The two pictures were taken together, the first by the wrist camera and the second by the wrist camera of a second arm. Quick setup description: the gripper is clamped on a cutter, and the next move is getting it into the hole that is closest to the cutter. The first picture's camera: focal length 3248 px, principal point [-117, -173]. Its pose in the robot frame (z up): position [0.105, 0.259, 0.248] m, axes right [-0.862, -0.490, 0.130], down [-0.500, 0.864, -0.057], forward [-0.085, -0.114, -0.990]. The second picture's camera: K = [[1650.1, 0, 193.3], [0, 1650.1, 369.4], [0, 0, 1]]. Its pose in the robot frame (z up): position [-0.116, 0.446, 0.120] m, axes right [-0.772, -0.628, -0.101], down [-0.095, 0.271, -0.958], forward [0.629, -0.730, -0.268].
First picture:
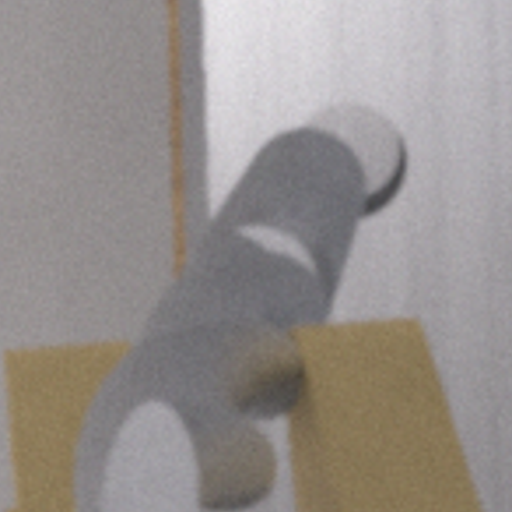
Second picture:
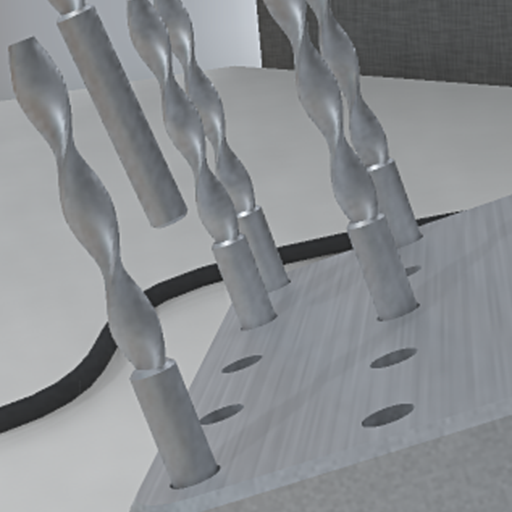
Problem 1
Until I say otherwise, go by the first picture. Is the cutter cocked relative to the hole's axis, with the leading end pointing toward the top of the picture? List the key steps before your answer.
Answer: Leading end at [306, 186]
50 mm back along its center line: [235, 333]
If it were straight, that would be at [297, 259]
The difference has a component of 75.9 px toward the bottom of the picture
At about 25.16 px/mm, that's 75.9 / 25.16 = 3.0 mm
Its rear end leans asin(3.0 / 50) = 3° that way, so its leading end points toward the top of the picture
Answer: yes

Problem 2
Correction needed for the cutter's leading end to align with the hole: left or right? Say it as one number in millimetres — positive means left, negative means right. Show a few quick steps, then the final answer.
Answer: Leading end at [306, 186], hole at [348, 160]
Gap along the axis ≈ 26.6 mm
Pushed straight in, it lands at [309, 162]
Its miss has a component of 38.3 px left
Scale that way ≈ 15.9 px/mm
Offset = 38.3 / 15.9 = 2.4 mm
Answer: -2.4

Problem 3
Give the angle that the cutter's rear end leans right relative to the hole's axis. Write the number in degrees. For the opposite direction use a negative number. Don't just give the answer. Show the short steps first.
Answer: Leading end at [306, 186]
50 mm back along its center line: [235, 333]
If it were straight, that would be at [297, 259]
The difference has a component of 62.5 px left
At about 25.0 px/mm, that's 62.5 / 25.0 = 2.5 mm
Its rear end leans asin(2.5 / 50) = 3° that way, so its leading end points right
Answer: -3

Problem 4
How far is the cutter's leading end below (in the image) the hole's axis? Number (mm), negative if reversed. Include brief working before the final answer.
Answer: Leading end at [306, 186], hole at [348, 160]
Gap along the axis ≈ 26.6 mm
Pushed straight in, it lands at [309, 162]
Its miss has a component of 1.5 px toward the bottom of the picture
Scale that way ≈ 15.92 px/mm
Offset = 1.5 / 15.92 = 0.1 mm
Answer: 0.1
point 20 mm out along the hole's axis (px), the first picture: [350, 178]
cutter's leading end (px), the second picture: [171, 221]
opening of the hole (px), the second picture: [241, 364]
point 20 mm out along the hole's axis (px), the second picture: [199, 253]
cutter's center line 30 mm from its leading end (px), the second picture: [92, 52]
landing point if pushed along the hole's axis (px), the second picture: [228, 368]
